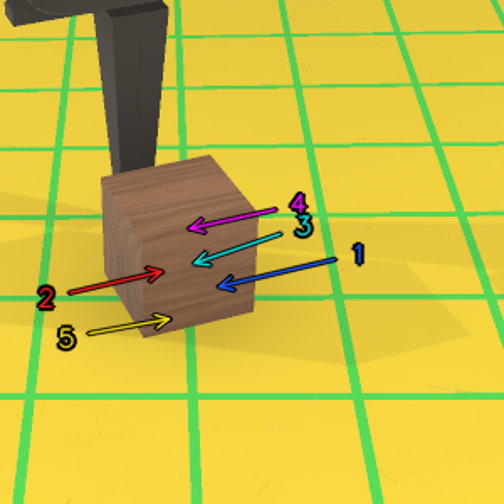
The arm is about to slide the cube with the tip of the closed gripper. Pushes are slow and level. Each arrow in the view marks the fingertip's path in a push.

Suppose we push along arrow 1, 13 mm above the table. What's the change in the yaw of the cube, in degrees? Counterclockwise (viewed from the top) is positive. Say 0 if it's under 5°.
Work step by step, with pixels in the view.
The push goes from (335, 259) to (219, 286).
In the view, it goes mostly left.
The center of mass is at (177, 244). Projected to the push's height, it's at (177, 264).
The push's line passes below the center of mass.
Pushing left, below the center of mass, turns it clockwise.
Answer: -23
